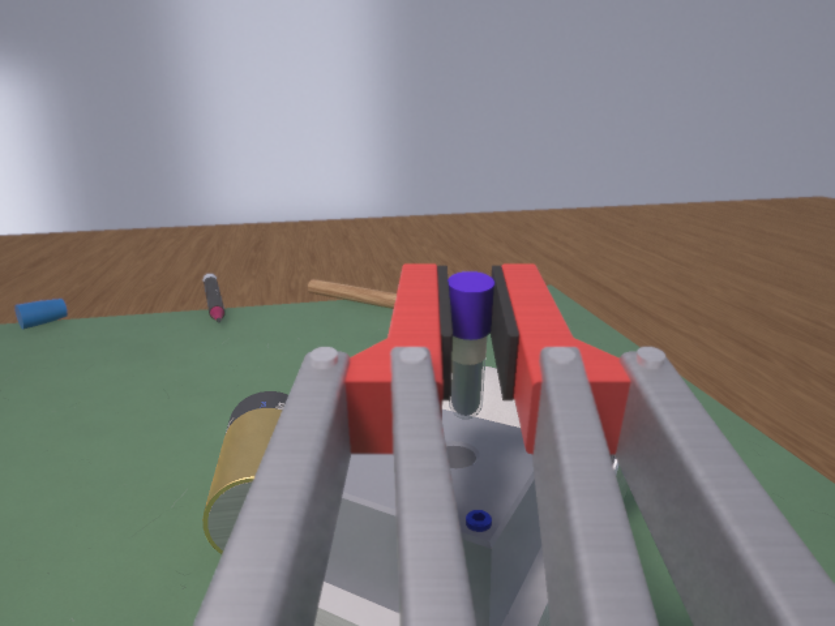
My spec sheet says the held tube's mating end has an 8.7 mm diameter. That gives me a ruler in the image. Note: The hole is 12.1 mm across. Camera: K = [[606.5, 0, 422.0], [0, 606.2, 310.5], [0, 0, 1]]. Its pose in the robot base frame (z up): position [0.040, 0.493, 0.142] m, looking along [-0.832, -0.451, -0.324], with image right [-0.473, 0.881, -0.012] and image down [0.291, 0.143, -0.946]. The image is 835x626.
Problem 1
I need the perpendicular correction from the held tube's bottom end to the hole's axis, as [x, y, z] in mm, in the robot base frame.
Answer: [-7.3, -6.4, 0.0]
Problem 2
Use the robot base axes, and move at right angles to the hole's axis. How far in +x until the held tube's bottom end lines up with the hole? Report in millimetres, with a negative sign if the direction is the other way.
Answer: -7.3
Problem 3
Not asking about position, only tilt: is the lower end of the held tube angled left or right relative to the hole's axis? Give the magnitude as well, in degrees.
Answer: left, 1.4 degrees
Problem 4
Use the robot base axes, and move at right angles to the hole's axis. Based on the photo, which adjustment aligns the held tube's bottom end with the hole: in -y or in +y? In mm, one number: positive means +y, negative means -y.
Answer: -6.4
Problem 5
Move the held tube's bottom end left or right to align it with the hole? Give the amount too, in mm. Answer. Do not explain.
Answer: left, 2.8 mm
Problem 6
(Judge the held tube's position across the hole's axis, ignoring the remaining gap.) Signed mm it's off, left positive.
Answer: -2.8 mm
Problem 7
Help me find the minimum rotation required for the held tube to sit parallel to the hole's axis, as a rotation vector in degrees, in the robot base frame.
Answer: [6, -9, 0]
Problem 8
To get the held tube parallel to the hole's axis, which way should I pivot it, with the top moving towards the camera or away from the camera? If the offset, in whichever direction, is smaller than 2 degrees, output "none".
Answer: away
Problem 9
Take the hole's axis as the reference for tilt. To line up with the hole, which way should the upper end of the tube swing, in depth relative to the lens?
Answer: Away from the lens
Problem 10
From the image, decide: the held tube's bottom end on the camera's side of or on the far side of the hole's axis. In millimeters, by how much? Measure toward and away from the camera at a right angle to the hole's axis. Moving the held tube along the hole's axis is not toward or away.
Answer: camera's side, 9.3 mm
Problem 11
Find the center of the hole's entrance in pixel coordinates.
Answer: (454, 454)
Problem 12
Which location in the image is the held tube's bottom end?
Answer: (465, 415)
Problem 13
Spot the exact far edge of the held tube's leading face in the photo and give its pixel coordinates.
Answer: (465, 410)
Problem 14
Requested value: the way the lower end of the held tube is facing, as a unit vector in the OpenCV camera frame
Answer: [0.00, 0.87, 0.49]
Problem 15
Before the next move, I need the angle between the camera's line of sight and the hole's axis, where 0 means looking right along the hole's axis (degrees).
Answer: 57.8 degrees
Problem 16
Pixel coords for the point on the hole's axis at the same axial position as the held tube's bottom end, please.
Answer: (454, 398)
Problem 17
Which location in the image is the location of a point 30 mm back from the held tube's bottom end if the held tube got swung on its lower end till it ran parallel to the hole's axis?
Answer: (466, 303)
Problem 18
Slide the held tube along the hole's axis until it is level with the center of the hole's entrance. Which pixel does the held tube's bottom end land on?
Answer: (464, 473)
